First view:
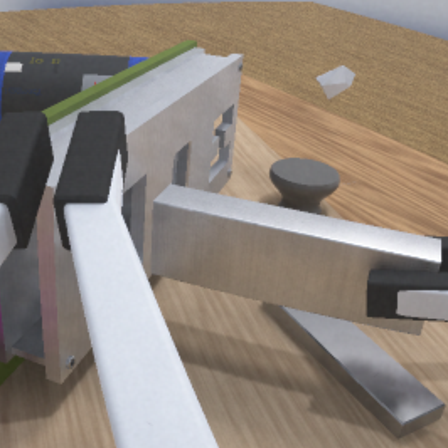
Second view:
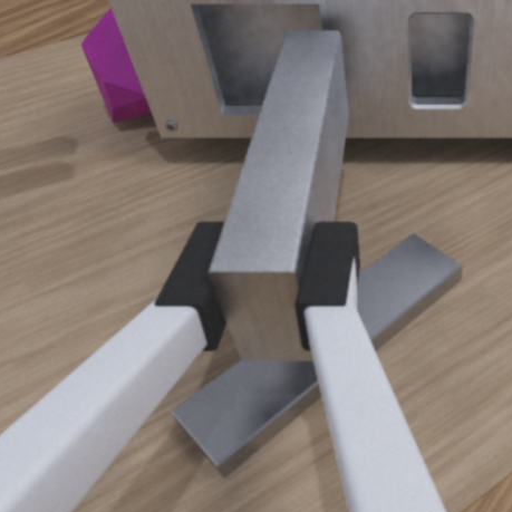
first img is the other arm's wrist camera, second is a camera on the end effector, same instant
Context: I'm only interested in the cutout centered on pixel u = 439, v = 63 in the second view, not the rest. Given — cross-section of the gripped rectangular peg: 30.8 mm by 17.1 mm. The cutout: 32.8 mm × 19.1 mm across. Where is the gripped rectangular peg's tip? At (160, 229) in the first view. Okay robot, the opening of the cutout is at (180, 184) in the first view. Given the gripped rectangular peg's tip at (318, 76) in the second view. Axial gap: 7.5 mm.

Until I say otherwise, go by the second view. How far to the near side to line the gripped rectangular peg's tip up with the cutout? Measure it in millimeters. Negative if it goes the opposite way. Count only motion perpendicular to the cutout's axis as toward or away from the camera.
5.2
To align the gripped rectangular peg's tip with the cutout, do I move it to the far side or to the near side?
Near side
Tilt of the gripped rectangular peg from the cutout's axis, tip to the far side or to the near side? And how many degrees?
Far side, 1°
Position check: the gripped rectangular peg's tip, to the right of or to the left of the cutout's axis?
Left
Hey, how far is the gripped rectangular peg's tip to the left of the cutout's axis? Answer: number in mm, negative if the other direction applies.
39.4
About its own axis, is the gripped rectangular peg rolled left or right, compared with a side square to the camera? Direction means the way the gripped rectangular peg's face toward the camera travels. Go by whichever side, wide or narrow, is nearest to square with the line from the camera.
Left
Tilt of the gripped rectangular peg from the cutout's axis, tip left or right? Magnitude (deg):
0°
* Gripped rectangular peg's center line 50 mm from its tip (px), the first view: (291, 258)
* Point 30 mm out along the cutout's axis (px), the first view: (247, 199)
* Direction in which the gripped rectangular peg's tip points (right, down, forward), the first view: [-0.95, -0.19, 0.27]
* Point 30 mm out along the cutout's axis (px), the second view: (442, 114)
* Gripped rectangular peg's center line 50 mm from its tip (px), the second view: (298, 172)
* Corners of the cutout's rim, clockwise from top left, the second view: (410, 15), (471, 15), (465, 106), (411, 106)
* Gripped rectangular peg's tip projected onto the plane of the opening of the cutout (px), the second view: (321, 64)
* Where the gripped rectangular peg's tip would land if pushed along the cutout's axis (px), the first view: (142, 224)
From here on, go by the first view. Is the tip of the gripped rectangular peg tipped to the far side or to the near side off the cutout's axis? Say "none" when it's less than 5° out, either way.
none
